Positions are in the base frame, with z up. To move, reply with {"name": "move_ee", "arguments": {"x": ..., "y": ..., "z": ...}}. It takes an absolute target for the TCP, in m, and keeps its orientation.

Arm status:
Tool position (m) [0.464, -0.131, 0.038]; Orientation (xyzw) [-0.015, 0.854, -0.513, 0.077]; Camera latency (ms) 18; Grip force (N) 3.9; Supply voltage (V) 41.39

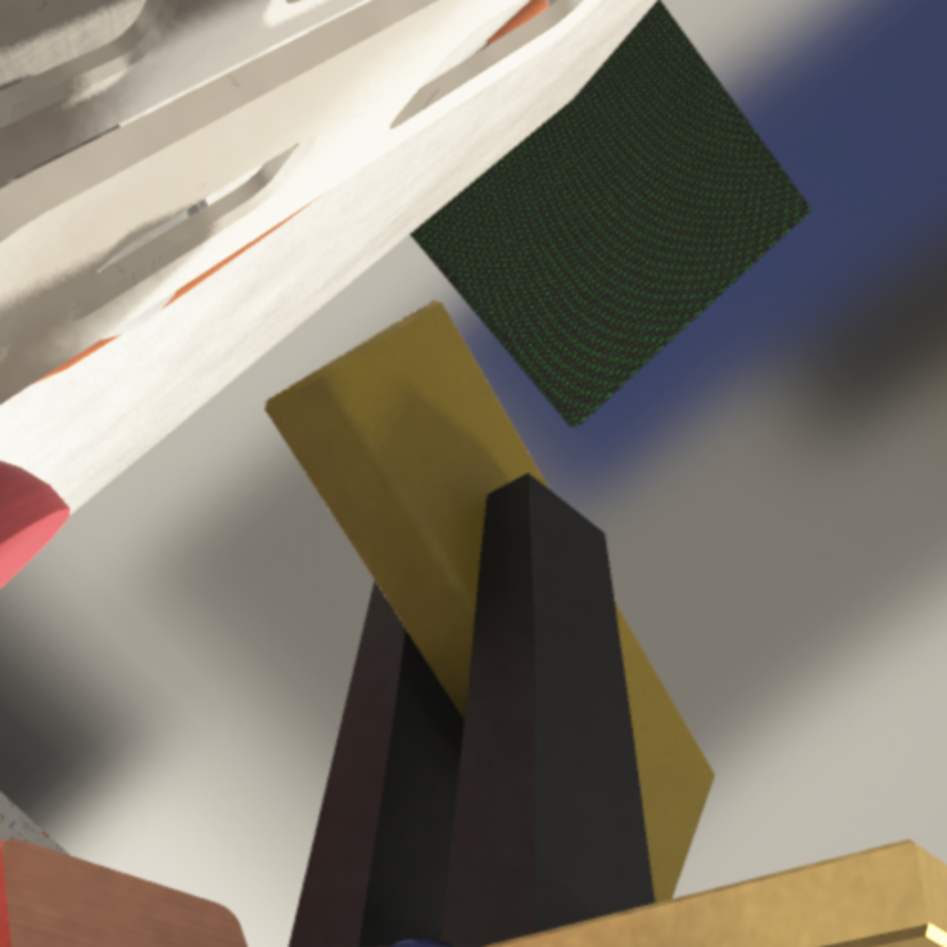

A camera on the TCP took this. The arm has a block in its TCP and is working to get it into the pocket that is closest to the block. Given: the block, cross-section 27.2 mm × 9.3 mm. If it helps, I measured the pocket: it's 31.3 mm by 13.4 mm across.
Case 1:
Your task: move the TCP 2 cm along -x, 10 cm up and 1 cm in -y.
{"name": "move_ee", "arguments": {"x": 0.444, "y": -0.141, "z": 0.138}}
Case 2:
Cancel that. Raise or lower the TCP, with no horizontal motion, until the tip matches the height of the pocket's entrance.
{"name": "move_ee", "arguments": {"x": 0.464, "y": -0.131, "z": 0.018}}
